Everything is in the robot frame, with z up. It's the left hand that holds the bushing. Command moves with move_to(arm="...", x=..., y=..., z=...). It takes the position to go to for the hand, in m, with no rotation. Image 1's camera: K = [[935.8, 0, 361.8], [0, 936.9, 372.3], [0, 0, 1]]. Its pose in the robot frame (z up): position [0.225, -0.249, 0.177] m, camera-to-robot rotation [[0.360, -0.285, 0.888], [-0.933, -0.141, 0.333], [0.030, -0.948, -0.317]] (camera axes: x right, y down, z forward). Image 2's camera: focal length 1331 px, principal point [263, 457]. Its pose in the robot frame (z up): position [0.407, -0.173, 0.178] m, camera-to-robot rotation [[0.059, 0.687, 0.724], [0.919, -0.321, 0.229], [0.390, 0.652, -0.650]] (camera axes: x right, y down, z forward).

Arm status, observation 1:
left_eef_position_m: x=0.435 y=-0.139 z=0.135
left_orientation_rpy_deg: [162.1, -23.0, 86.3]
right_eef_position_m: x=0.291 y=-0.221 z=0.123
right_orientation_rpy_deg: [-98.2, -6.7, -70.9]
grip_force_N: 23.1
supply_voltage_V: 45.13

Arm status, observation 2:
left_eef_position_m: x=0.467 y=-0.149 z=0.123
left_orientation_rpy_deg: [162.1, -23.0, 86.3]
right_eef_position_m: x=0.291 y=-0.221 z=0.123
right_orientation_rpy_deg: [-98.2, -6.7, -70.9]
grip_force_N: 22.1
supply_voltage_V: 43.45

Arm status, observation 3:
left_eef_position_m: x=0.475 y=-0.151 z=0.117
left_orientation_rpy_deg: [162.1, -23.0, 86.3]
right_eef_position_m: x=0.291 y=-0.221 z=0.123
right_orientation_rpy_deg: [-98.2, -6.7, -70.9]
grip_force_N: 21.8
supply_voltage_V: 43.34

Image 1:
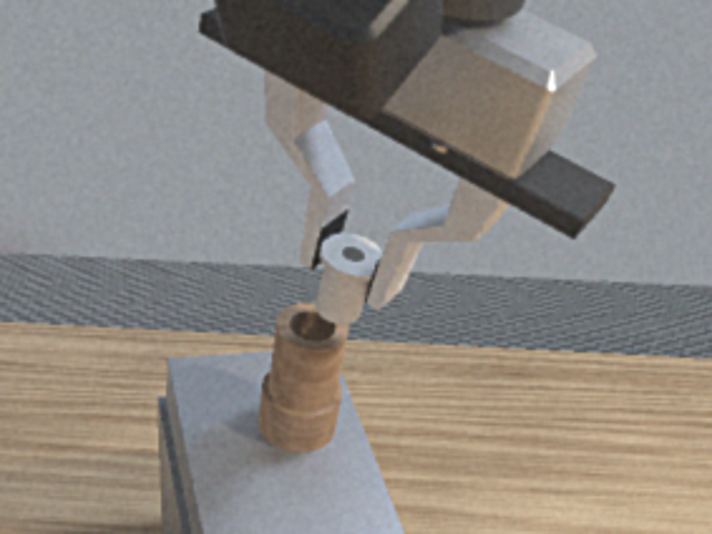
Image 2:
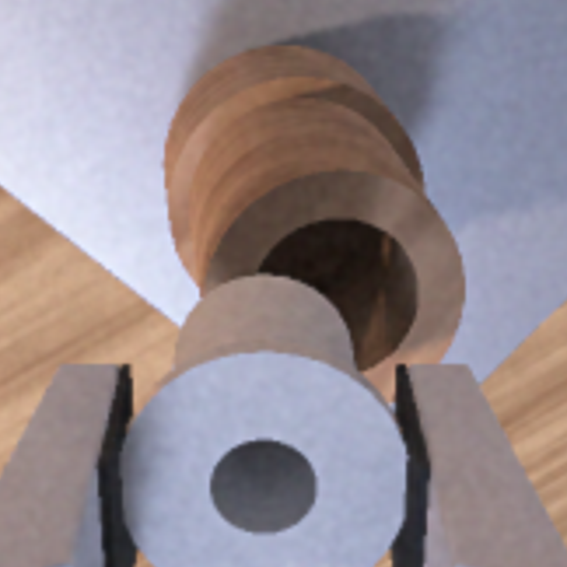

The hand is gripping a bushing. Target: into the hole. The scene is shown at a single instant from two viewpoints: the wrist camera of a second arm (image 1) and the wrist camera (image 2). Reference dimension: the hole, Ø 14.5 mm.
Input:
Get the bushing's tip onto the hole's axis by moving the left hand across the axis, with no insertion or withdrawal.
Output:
move_to(arm="left", x=0.475, y=-0.144, z=0.119)
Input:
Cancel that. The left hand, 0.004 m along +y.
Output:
move_to(arm="left", x=0.475, y=-0.147, z=0.117)
